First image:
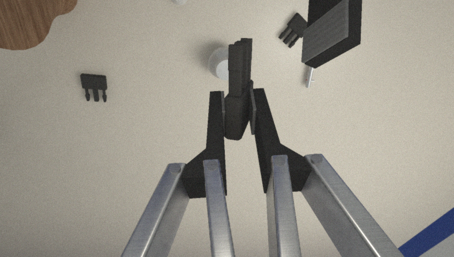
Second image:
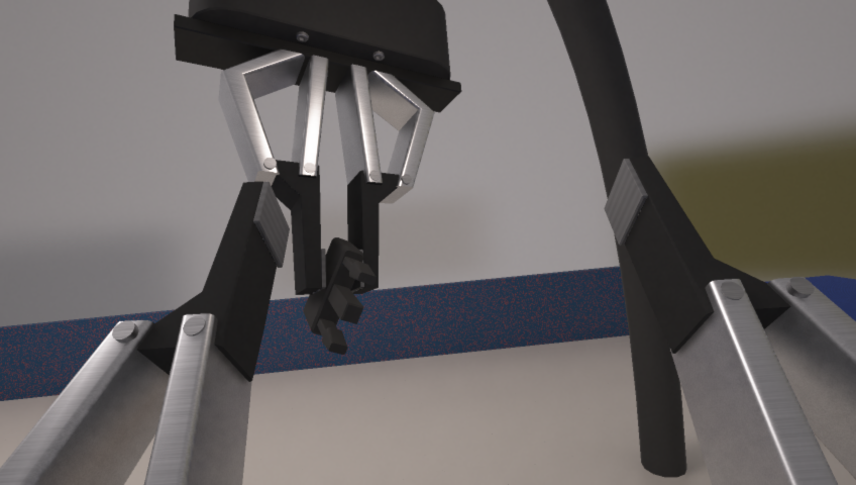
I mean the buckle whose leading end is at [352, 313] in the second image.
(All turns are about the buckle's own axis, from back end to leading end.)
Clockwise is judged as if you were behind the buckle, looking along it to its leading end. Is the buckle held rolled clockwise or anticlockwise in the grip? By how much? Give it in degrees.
Anticlockwise, 16.8°
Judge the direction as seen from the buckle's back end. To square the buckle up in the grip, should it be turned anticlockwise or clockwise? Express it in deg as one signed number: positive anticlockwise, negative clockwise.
-16.8
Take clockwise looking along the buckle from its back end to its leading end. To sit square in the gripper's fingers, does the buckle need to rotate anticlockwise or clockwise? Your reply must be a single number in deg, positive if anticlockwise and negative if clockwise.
-16.8
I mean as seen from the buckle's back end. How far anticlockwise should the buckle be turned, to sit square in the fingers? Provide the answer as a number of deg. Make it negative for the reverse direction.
-16.8
